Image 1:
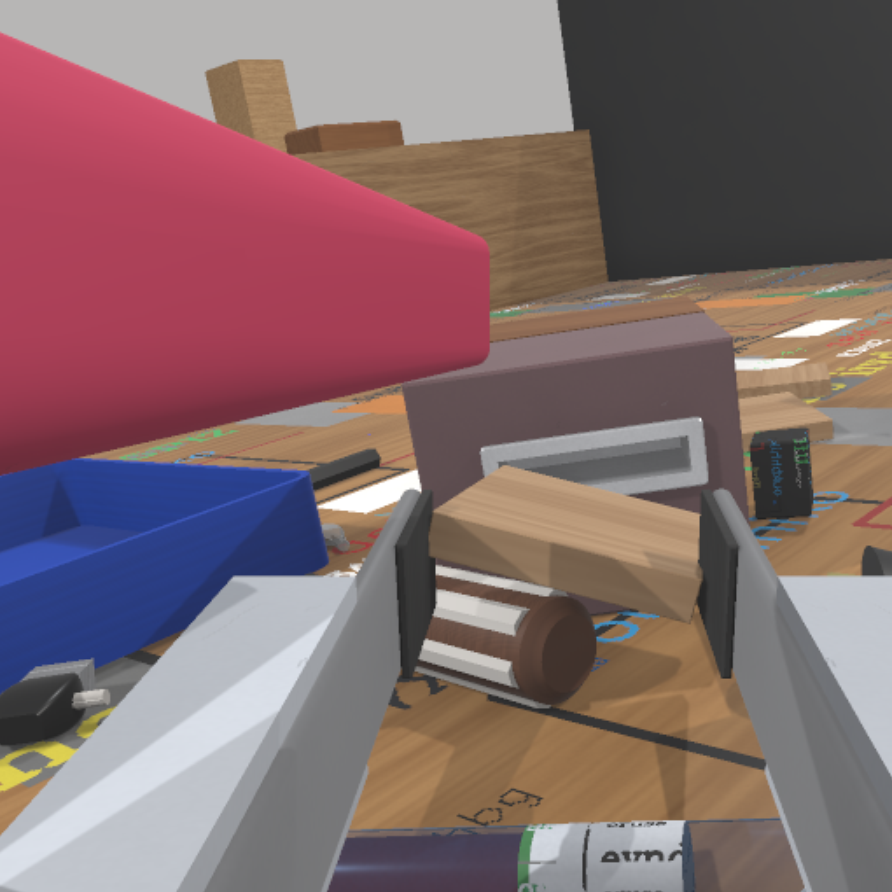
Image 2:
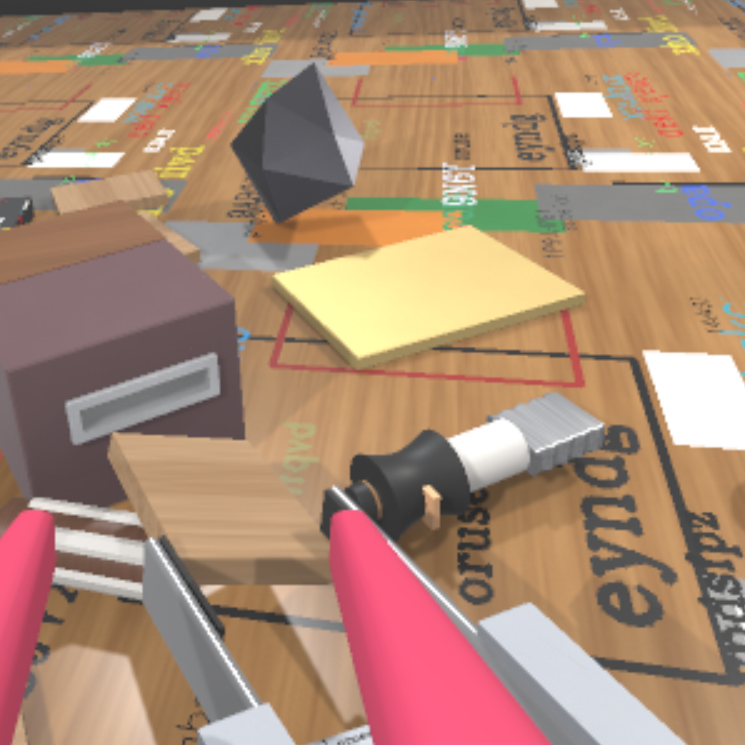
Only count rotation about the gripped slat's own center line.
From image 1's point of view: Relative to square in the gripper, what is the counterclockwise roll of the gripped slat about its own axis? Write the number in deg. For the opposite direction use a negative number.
-13
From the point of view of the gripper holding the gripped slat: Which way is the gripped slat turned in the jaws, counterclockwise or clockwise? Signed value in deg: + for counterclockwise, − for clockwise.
-13
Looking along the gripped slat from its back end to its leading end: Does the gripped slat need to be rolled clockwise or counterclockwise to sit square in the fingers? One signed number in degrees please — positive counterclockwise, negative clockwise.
13
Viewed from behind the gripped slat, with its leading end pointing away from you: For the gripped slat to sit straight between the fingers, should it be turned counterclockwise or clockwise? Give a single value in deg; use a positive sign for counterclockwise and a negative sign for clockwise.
13
